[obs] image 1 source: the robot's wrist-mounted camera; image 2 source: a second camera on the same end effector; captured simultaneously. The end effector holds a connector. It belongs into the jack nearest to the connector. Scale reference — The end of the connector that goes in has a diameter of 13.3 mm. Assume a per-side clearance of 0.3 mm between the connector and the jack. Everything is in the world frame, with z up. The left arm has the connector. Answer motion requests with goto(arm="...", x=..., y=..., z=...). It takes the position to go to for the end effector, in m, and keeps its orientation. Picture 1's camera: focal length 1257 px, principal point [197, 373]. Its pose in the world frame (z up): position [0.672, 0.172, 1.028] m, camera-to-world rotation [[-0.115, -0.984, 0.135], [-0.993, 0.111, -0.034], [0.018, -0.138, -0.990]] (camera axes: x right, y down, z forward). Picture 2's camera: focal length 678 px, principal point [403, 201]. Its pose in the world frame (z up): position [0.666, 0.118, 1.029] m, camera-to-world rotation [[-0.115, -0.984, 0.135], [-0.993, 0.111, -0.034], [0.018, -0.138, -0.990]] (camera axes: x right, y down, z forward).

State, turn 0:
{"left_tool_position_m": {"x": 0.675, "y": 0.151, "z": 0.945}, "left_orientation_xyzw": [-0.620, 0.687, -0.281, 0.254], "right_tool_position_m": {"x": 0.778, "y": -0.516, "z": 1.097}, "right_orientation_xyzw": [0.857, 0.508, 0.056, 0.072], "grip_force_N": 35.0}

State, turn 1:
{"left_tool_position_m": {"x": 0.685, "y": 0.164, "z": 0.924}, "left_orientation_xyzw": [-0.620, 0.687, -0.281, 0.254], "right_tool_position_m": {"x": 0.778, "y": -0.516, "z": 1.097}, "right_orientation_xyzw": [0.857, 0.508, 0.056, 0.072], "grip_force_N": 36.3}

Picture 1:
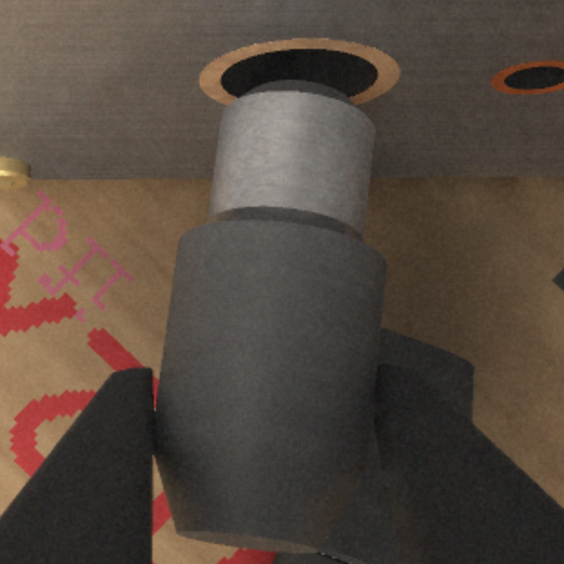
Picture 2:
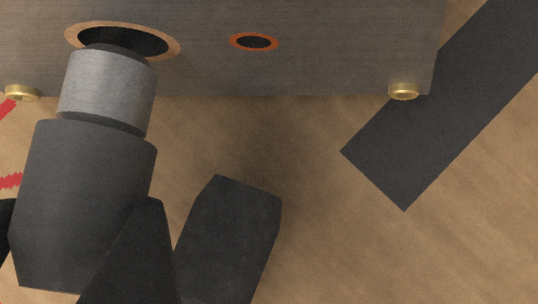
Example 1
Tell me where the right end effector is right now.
{"x": 0.778, "y": -0.516, "z": 1.097}

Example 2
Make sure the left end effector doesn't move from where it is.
goto(arm="left", x=0.685, y=0.164, z=0.924)
